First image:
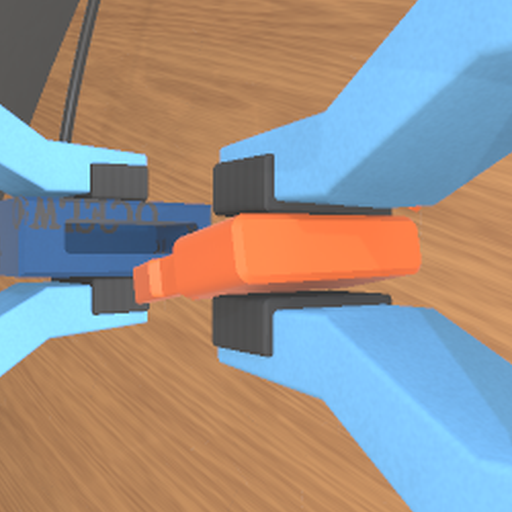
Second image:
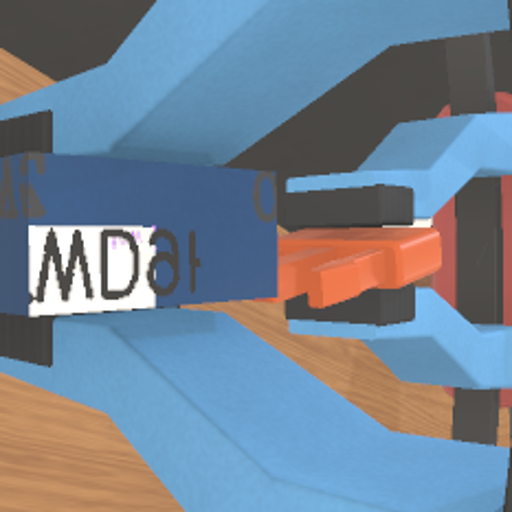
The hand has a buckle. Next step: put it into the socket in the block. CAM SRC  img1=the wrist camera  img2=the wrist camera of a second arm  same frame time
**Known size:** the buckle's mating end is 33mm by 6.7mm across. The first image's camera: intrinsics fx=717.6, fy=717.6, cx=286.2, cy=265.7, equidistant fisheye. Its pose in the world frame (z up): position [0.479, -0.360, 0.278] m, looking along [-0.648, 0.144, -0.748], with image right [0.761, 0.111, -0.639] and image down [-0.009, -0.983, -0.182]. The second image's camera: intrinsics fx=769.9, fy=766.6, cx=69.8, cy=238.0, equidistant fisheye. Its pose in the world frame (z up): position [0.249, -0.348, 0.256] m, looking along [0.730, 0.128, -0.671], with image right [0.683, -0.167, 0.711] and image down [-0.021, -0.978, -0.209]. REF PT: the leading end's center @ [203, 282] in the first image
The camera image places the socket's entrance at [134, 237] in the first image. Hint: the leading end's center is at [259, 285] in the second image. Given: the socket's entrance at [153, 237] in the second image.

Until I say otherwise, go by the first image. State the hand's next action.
Tilt the buckle's rear end 10° toward the bottom of the picture, pivoting on its leading end. Move the buckle 9.2 mm toward the top of the picture and 1.6 mm toward the viewer. Then push it straight in.
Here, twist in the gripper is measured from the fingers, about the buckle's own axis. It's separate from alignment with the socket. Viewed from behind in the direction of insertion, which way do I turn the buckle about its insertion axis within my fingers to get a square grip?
Clockwise
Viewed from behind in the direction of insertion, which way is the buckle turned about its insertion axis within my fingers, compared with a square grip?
Anticlockwise
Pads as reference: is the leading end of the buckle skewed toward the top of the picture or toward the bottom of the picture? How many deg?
10° down
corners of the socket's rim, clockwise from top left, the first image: [64, 218], [198, 222], [198, 254], [64, 253]
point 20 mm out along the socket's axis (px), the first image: [177, 235]
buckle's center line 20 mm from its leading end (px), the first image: [262, 266]
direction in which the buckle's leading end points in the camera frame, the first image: [-0.60, 0.15, 0.78]
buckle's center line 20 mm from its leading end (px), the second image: [320, 265]
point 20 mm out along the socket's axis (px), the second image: [236, 237]
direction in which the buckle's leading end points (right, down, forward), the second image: [-0.81, 0.17, -0.57]
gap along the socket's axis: 27.9 mm
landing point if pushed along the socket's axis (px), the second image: [148, 292]
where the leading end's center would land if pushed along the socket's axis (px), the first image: [139, 277]
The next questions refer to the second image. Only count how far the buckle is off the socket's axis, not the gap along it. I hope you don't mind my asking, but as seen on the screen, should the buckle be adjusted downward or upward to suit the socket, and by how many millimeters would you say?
Upward, 9.1 mm
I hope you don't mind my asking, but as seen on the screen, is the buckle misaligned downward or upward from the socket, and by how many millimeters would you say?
Downward, 9.1 mm
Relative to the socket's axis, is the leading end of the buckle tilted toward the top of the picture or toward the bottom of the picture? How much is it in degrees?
10° down
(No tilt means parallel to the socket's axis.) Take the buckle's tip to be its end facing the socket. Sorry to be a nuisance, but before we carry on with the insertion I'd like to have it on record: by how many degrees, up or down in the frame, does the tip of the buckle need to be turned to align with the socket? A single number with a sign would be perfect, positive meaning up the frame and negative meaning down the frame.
+10°
